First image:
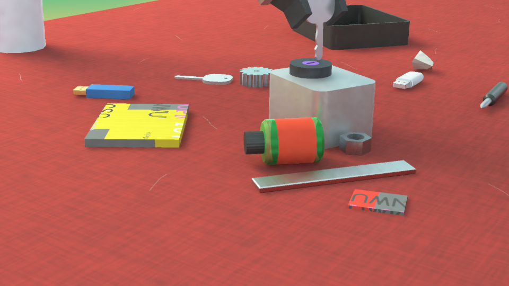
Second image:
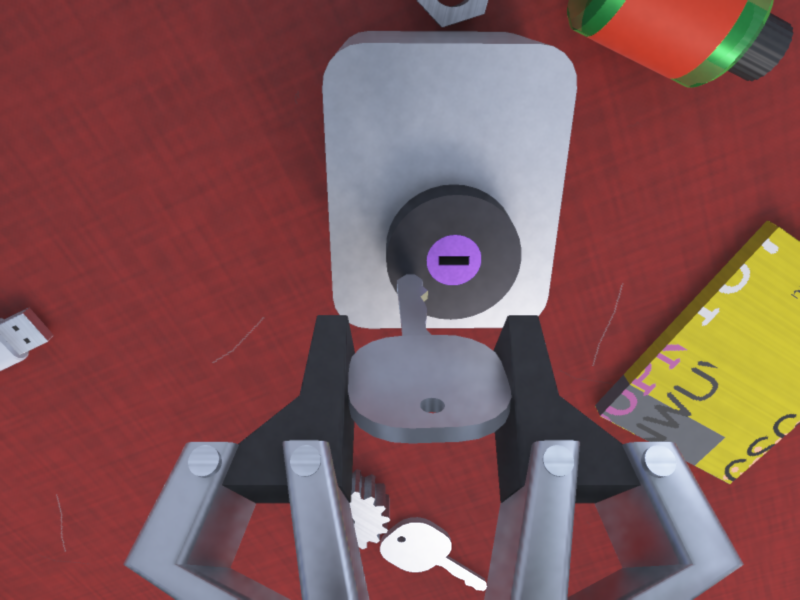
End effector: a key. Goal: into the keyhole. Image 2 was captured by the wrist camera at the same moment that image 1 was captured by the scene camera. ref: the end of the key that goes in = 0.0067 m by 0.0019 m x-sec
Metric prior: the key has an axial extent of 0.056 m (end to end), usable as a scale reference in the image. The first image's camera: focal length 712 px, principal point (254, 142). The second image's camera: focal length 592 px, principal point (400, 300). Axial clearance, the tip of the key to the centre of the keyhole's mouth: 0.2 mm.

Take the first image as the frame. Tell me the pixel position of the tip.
(318, 60)
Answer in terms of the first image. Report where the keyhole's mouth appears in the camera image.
(310, 63)
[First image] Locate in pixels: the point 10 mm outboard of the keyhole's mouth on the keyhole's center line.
(311, 49)
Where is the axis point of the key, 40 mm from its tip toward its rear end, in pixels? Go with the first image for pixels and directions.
(318, 7)
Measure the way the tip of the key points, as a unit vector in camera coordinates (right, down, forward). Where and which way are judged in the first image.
[0.02, 0.93, 0.36]
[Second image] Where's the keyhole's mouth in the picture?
(453, 260)
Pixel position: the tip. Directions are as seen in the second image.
(410, 278)
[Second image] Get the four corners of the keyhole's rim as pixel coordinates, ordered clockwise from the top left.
(438, 255), (469, 255), (469, 265), (438, 265)
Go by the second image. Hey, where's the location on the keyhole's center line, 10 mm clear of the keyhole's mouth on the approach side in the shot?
(458, 279)
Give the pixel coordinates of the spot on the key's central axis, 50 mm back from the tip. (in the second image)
(432, 411)
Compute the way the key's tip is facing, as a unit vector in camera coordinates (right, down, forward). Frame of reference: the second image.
[-0.05, -0.46, 0.88]
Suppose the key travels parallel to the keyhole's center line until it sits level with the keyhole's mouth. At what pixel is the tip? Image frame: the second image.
(410, 277)
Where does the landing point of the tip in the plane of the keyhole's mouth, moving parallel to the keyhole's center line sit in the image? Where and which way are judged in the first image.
(318, 60)
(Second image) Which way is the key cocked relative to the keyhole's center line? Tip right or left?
Left
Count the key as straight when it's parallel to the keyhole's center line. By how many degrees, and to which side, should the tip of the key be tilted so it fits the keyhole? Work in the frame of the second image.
1.7° to the right
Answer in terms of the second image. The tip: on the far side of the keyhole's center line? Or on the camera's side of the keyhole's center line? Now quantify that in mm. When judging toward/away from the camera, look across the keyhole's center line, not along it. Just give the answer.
Far side, 2.5 mm
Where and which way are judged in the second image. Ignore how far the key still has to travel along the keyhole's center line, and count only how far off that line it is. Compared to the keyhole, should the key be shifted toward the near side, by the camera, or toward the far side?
Toward the near side, 2.5 mm.
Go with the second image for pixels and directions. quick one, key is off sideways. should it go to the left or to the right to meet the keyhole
to the right
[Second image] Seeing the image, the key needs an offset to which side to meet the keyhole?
The right
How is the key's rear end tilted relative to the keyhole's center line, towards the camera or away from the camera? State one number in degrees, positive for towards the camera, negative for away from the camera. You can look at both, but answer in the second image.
-0.4
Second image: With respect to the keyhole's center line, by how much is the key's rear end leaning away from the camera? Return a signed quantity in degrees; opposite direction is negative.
0.4
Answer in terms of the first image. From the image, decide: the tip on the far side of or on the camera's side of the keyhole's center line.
Far side
